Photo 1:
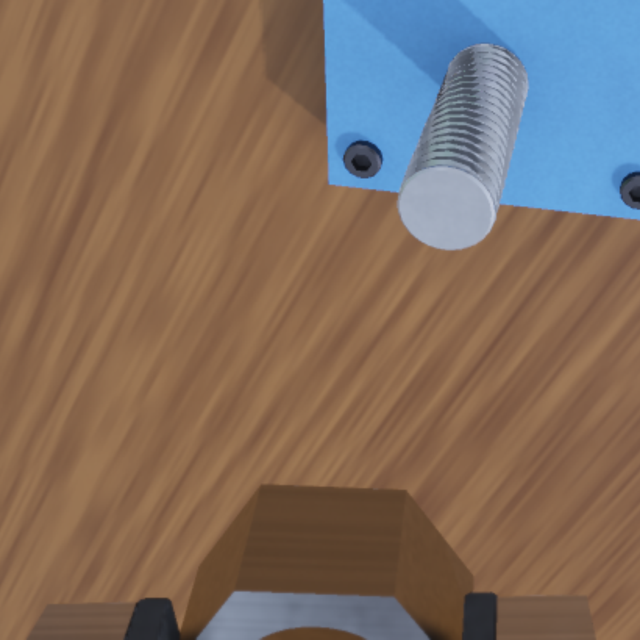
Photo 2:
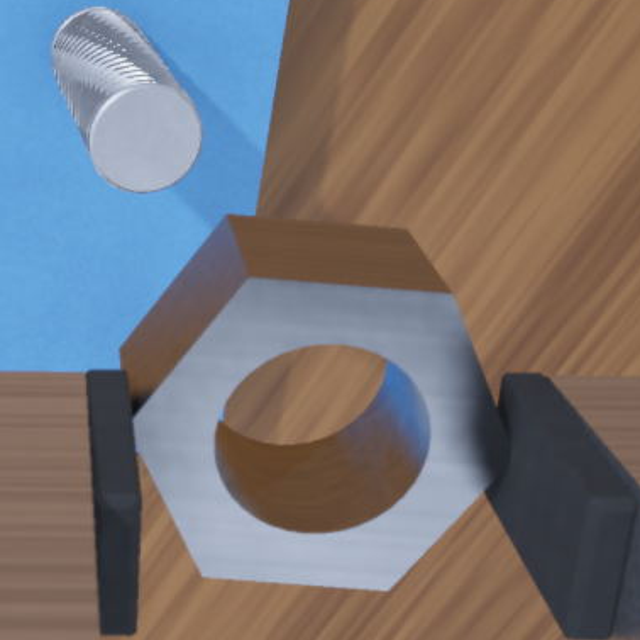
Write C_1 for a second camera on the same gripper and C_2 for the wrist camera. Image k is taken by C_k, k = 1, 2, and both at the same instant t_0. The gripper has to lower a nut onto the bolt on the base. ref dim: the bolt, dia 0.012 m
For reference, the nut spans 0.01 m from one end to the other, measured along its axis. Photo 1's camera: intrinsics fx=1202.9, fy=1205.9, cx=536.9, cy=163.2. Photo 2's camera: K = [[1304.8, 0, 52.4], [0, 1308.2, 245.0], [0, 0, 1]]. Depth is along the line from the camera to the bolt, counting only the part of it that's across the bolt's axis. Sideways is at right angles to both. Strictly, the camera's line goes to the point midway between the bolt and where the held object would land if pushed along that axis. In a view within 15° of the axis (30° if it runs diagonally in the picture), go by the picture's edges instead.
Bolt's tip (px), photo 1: (445, 210)
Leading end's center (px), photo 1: (337, 568)
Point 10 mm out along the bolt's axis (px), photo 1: (429, 259)
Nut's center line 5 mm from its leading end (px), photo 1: (328, 620)
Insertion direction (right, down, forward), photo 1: [0.11, -0.50, 0.86]
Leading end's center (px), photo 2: (291, 360)
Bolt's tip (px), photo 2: (147, 140)
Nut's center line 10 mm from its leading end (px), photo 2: (321, 440)
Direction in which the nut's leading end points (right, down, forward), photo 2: [0.00, -0.37, 0.93]
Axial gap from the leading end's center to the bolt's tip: 50.7 mm
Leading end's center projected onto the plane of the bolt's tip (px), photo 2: (147, 119)
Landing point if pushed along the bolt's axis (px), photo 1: (446, 226)

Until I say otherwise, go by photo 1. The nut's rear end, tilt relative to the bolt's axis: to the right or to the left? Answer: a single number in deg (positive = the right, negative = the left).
6.8

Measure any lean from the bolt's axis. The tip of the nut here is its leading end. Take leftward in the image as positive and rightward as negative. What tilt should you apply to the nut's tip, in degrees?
-6.8°

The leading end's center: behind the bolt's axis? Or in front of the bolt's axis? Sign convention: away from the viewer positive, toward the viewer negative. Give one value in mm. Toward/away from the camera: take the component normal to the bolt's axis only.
2.0

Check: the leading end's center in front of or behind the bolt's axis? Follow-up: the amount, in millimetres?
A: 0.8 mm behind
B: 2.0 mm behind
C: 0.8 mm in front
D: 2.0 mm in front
B
